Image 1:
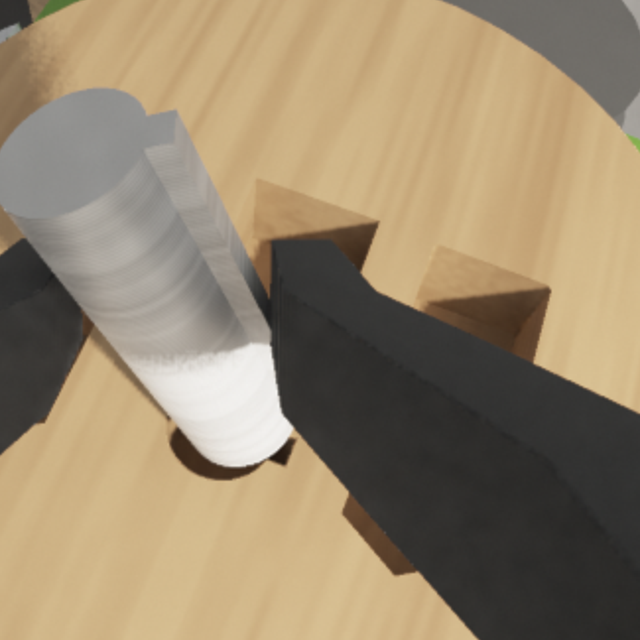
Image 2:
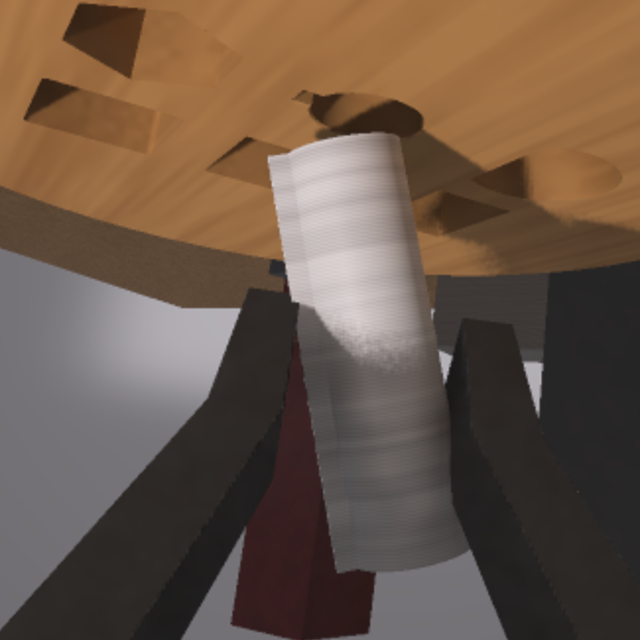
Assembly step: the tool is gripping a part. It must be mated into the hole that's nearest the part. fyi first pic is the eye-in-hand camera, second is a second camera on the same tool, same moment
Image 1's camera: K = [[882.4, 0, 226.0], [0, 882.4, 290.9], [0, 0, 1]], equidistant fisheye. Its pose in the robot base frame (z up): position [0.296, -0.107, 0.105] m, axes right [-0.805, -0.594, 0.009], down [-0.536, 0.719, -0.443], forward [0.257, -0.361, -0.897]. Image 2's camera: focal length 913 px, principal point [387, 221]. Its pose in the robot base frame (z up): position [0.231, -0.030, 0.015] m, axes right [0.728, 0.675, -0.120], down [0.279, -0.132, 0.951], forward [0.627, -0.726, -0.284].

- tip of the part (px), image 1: [241, 414]
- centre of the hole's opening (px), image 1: [221, 425]
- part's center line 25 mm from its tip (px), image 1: [194, 343]
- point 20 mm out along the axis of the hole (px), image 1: [222, 387]
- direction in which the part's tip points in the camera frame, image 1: [0.30, 0.54, 0.78]
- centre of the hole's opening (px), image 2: [367, 118]
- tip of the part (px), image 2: [343, 148]
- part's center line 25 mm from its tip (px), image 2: [368, 289]
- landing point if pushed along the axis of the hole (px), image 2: [347, 115]
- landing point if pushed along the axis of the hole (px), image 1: [240, 424]
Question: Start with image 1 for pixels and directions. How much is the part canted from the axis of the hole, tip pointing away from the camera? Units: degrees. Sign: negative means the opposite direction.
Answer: -8
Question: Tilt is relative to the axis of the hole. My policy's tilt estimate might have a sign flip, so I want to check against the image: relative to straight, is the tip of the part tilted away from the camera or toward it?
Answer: The tip is tilted toward the camera.
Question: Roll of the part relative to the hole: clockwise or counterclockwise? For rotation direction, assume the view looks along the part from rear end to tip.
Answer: counterclockwise
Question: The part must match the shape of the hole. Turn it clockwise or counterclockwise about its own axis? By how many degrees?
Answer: 22° clockwise
